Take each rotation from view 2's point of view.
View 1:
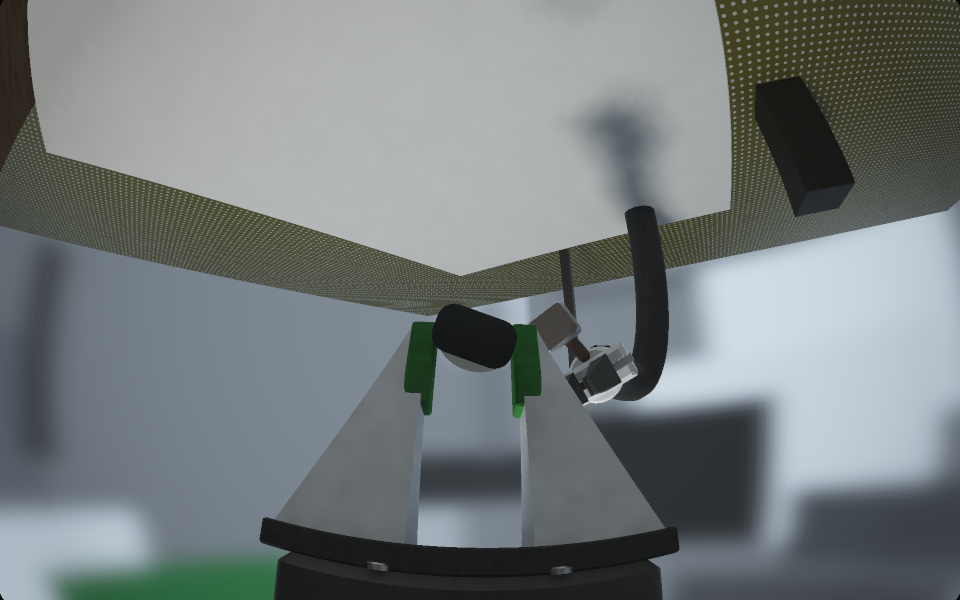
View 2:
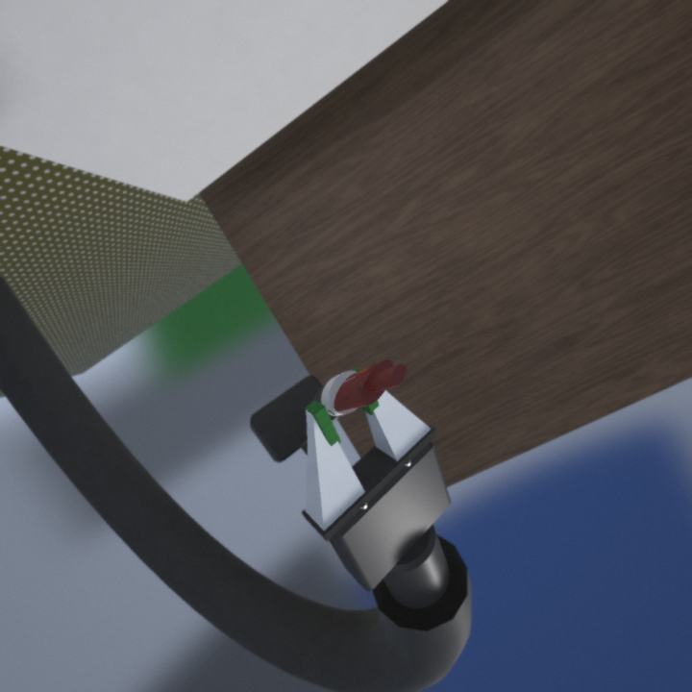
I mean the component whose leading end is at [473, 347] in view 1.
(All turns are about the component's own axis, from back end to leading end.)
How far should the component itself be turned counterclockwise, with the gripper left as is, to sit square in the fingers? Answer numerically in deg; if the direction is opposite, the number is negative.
-18.4
